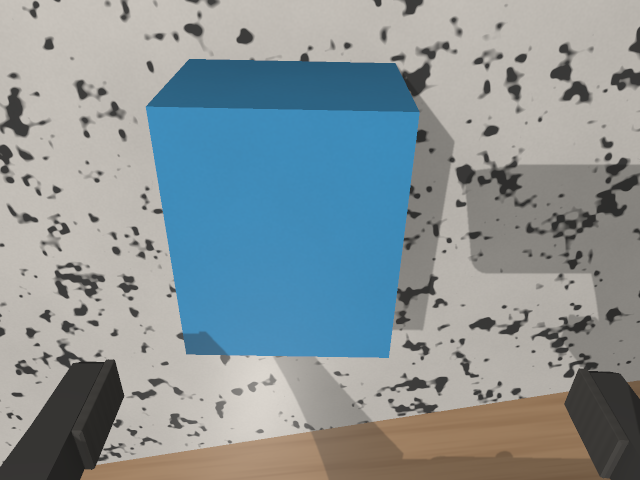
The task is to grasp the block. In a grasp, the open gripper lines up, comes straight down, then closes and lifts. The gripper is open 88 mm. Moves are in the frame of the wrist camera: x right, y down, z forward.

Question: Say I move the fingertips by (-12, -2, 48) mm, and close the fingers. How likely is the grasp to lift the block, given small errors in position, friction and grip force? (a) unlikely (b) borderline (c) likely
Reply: b
